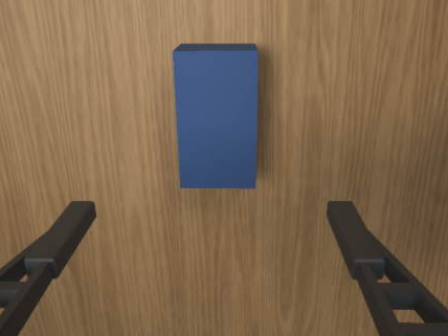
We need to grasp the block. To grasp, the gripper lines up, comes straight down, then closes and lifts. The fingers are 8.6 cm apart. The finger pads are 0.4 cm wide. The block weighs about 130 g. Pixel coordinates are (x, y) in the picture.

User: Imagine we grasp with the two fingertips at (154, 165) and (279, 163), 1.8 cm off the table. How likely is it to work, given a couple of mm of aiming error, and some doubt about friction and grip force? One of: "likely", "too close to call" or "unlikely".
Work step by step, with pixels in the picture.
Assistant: Way in: clear.
The fingers overlap it by 1.4 cm from their tips.
Width at the pads: 4.9 cm
Once gripped, the pads press on it head-on.
Weight: about 130 g
Center of mass: (218, 115), 3.5 cm horizontally from the middle of where it's gripped
The pads can hold that.
Answer: likely
